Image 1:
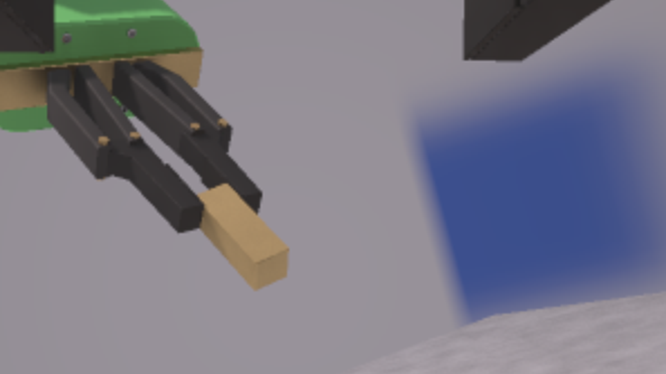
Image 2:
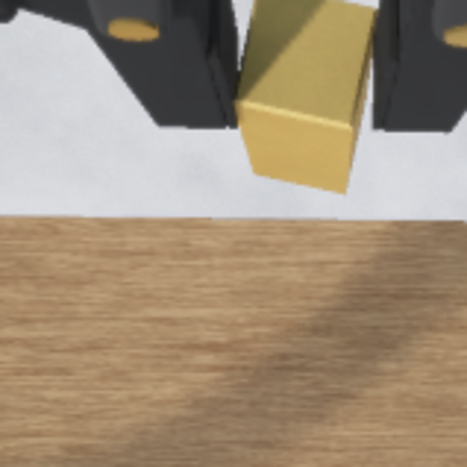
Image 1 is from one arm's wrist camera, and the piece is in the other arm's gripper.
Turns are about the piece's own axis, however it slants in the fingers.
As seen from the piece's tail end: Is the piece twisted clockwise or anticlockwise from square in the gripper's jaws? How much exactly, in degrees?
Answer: 12 degrees clockwise
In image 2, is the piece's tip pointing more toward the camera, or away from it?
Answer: away
